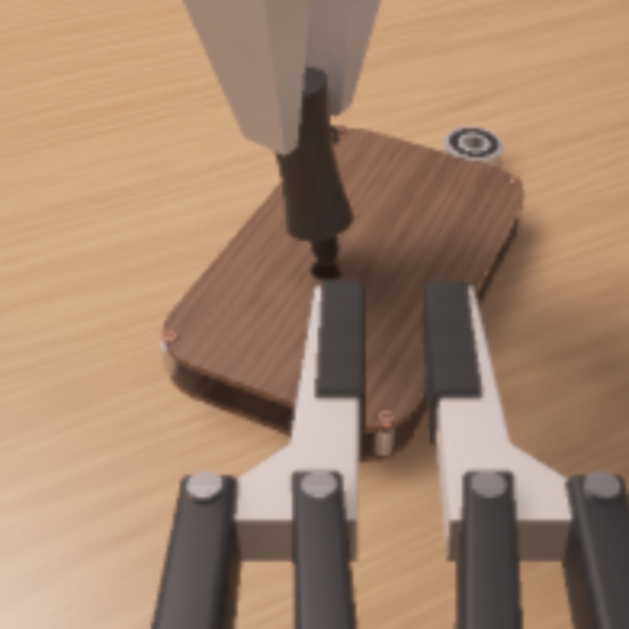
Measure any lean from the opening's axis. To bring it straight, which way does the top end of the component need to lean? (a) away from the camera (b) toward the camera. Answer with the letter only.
b
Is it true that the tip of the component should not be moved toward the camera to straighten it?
Yes
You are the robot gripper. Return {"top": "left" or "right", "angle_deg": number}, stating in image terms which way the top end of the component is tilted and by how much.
{"top": "left", "angle_deg": 12}
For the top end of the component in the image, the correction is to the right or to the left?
right
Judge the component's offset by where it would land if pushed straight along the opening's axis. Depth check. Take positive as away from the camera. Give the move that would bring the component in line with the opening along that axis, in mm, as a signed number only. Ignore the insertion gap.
-2.7
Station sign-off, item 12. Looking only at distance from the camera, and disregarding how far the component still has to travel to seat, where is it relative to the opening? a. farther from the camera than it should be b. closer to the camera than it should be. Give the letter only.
a
